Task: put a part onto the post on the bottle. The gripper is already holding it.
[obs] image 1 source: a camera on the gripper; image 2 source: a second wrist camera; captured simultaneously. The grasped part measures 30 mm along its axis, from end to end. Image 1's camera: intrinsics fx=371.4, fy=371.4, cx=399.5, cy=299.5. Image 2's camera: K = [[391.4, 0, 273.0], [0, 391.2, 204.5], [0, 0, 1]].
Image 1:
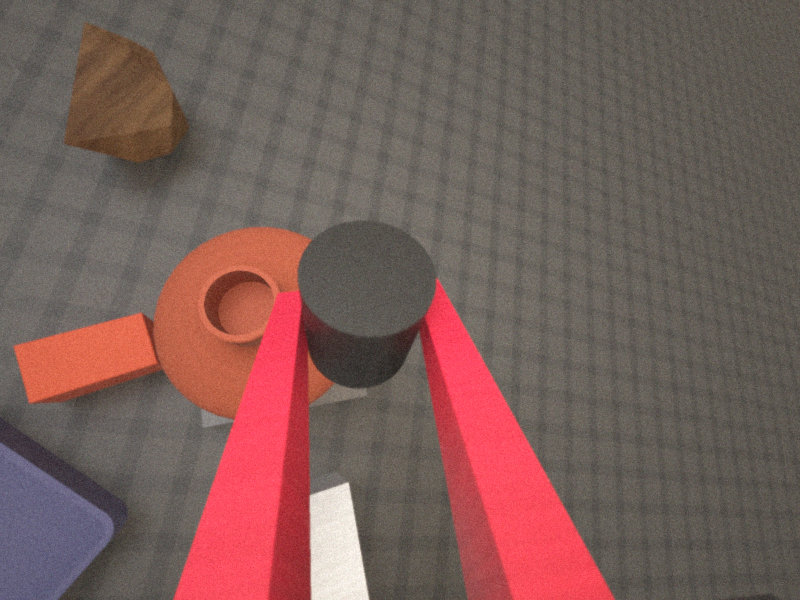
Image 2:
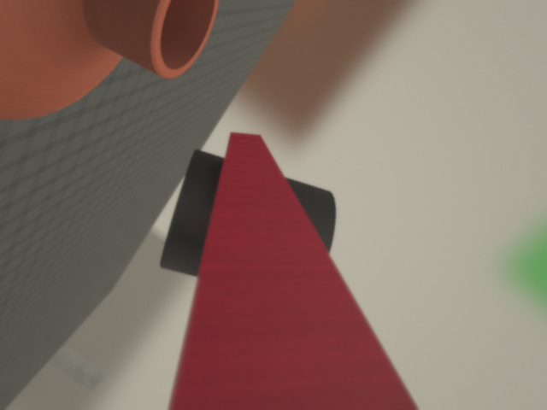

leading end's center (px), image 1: [359, 339]
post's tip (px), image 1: [239, 302]
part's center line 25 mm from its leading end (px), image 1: [366, 287]
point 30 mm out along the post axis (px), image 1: [200, 272]
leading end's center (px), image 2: [178, 207]
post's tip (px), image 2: [189, 21]
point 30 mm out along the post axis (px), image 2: [337, 97]
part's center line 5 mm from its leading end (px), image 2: [201, 214]
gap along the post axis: 10.9 mm
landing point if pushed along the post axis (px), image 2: [133, 182]
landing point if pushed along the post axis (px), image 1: [356, 343]
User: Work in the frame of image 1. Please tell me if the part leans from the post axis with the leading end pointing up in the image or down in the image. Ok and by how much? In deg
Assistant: down, 18 degrees
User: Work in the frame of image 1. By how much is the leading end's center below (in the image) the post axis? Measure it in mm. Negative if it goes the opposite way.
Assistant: 10.7
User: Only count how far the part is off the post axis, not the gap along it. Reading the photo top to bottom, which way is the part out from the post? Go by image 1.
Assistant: Toward the bottom
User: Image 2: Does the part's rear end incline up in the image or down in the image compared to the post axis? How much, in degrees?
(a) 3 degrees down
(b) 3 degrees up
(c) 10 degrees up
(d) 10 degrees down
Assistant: c
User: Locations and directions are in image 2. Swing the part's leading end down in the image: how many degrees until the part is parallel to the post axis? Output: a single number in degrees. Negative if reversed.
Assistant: -10
